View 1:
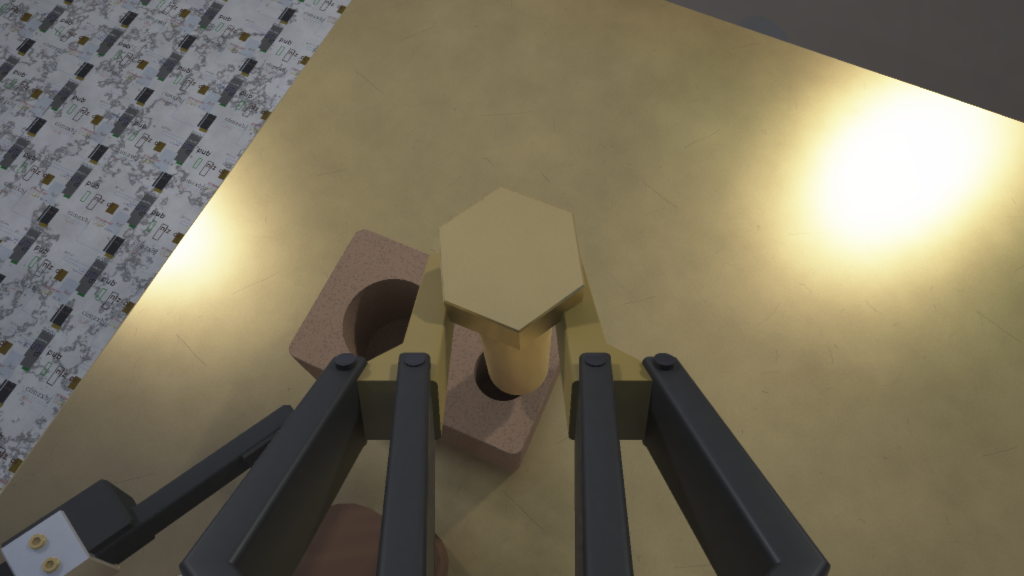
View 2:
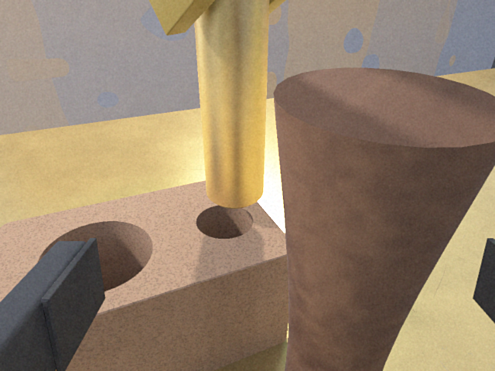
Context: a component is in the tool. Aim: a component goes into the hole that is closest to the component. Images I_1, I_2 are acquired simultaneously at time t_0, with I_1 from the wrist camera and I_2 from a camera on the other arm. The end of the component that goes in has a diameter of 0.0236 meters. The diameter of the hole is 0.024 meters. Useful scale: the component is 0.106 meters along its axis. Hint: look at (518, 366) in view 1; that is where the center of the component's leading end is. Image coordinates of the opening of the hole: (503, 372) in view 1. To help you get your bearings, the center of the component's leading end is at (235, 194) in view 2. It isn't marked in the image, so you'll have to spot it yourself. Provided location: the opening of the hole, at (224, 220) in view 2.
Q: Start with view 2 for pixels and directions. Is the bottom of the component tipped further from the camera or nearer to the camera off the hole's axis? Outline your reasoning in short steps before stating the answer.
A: If it were straight, the component would be seen about 57° from end-on
It's seen about 55° from end-on
Its top leans 57 - 55 = 2° nearer to the camera, so its bottom points further from the camera
Final answer: Further

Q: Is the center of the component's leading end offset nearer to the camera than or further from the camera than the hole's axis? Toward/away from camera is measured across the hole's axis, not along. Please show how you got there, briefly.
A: View 2: bottom at (235, 194), hole at (224, 220)
View 1: bottom at (518, 366), hole at (503, 372)
Let g be the gap along the axis, d the offset away from view 2's camera, and s the offset to the right in view 2
s ≈ 4.5 mm
In view 2 it looks 10.7 mm out along the axis: 0.8 g + 0.6 d - 0.01 s = 10.7
In view 1 it looks 5.8 mm across the axis (right is positive): 0.73 d + 0.69 s = 5.8
Solving: g = 10.7 mm, d = 3.7 mm
Final answer: Further

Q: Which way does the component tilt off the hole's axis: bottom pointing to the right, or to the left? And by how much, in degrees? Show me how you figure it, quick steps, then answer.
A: Bottom at (235, 194)
50 mm back along its center line: (232, 75)
If it were straight, that would be at (234, 73)
The difference has a component of 2.3 px to the left
At about 2.9 px/mm, that's 2.3 / 2.9 = 0.8 mm
Its top leans asin(0.8 / 50) = 1° that way, so its bottom points to the right
Final answer: Right, 1°
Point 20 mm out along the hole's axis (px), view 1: (503, 358)
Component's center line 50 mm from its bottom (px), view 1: (515, 326)
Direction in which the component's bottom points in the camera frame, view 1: [0.04, 0.36, 0.93]
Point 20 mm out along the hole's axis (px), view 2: (223, 179)
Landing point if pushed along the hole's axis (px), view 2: (235, 215)
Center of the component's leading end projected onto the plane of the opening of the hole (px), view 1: (517, 373)
